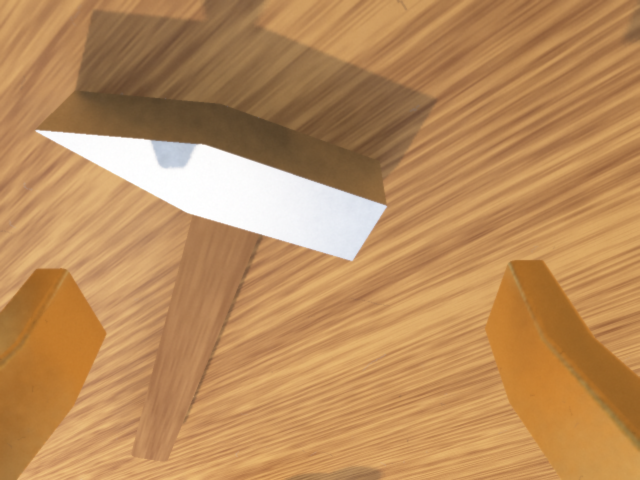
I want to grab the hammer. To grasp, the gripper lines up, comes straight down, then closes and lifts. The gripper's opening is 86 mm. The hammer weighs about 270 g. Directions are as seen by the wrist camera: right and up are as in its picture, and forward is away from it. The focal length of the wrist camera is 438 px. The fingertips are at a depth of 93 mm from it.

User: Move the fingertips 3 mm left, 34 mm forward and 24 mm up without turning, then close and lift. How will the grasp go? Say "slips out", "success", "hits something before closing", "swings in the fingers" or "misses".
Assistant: success

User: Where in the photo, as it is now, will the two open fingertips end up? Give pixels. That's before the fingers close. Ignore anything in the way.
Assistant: (138, 204) and (436, 197)

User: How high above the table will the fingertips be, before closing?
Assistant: 10 mm

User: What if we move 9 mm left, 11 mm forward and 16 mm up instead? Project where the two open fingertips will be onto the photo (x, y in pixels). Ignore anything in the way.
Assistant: (76, 232) and (436, 225)

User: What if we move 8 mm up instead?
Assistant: (89, 265) and (495, 258)
